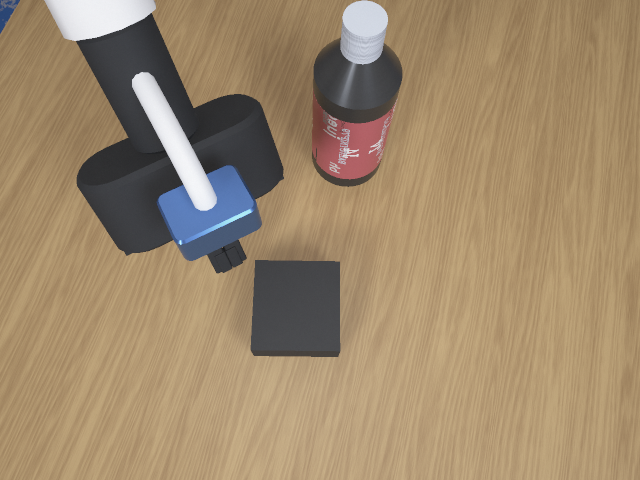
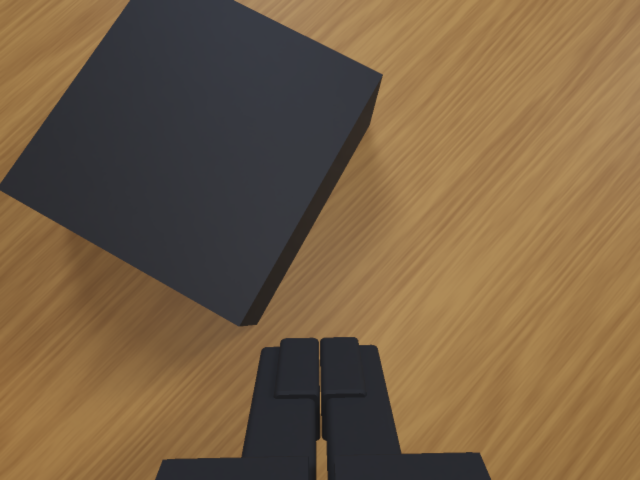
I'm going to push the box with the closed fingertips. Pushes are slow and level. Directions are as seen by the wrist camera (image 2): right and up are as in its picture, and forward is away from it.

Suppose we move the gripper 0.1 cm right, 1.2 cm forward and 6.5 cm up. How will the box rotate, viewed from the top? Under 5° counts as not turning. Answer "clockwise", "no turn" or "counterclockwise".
counterclockwise

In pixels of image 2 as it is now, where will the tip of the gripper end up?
[324, 97]

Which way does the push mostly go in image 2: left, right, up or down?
up

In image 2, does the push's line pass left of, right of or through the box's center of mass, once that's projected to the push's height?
Right of it
